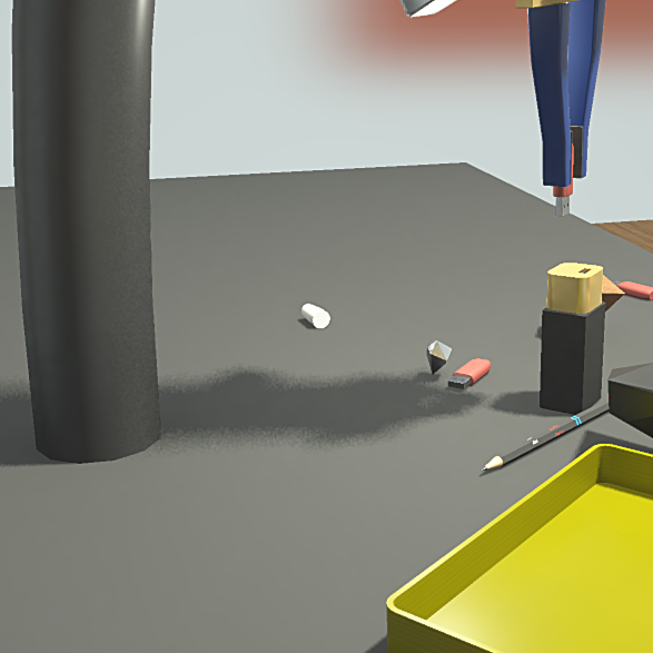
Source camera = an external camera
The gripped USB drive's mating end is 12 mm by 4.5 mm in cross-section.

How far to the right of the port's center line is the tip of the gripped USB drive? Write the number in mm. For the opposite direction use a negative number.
-14.9
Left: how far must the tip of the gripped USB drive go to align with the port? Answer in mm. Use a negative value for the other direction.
-14.9
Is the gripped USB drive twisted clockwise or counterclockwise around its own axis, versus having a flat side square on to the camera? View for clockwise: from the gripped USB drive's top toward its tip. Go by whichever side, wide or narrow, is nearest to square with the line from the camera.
clockwise
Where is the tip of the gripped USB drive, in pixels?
[562, 214]
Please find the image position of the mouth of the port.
[584, 270]
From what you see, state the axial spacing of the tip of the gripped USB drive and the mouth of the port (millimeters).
35.8 mm
